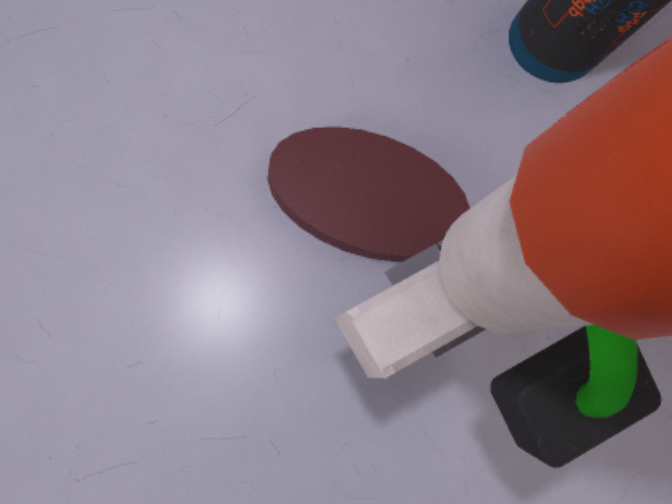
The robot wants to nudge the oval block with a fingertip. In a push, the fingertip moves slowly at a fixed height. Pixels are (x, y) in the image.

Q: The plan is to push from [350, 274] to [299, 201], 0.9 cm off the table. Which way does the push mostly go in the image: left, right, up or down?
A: up

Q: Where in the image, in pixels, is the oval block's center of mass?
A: [365, 194]

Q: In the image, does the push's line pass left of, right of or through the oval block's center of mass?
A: Left of it

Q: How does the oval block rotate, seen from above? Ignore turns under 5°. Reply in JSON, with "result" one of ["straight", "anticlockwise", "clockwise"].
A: {"result": "clockwise"}
